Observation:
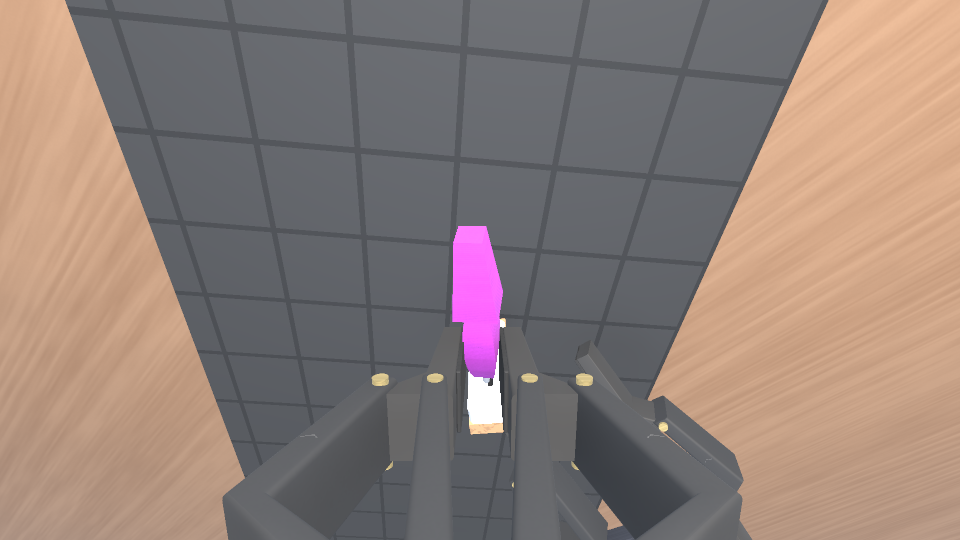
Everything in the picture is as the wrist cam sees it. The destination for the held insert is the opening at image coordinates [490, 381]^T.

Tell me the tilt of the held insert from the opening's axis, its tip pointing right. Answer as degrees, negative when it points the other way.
-1
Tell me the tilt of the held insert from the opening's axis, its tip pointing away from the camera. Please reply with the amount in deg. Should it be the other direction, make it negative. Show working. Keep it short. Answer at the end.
If it were straight, the held insert would be seen about 43° from end-on
It's seen about 37° from end-on
Its tail end leans 43 - 37 = 6° closer to the camera, so its tip points farther from the camera
Answer: 6
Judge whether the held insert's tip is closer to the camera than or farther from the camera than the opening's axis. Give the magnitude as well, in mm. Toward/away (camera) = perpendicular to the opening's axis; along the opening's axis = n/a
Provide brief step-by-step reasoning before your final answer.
Tip at (486, 377), opening at (490, 381)
Gap along the axis ≈ 22.3 mm
Pushed straight in, it lands at (492, 412)
Its miss has a component of 31.2 px closer to the camera
Scale that way ≈ 1.74 px/mm
Offset = 31.2 / 1.74 = 17.9 mm
Answer: Closer, 17.9 mm
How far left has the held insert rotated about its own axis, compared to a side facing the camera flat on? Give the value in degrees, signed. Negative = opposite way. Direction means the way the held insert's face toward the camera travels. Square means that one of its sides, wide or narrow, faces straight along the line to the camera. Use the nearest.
13
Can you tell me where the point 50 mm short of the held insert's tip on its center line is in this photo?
(476, 285)
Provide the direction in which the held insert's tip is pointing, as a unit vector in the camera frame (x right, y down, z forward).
[0.08, 0.76, 0.65]
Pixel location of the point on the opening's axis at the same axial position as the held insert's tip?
(485, 346)
